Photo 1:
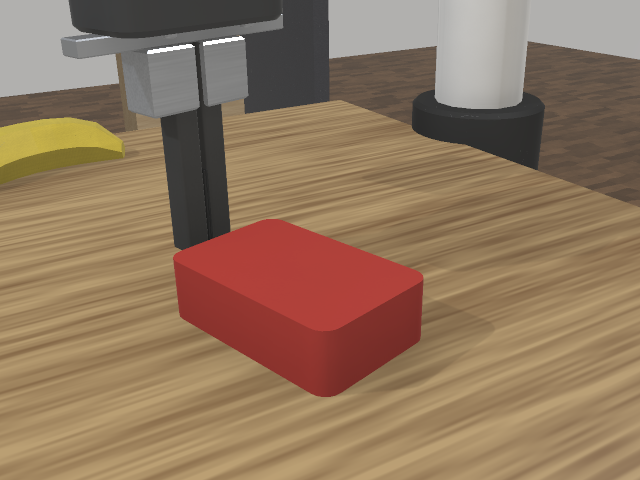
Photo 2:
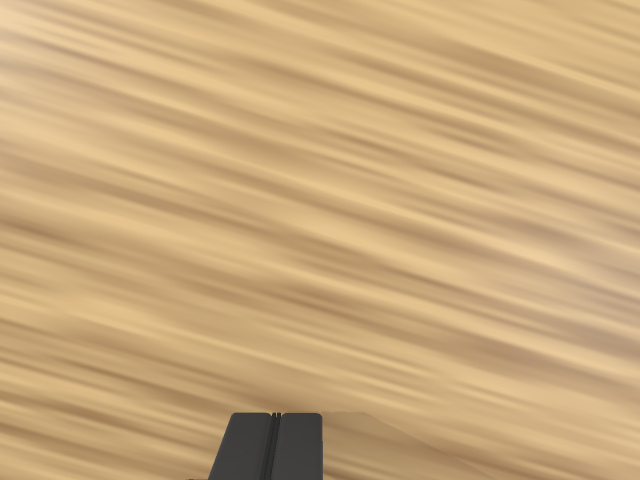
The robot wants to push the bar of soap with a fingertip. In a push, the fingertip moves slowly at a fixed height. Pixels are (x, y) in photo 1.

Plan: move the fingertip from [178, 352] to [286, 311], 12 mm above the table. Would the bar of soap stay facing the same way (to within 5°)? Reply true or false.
false
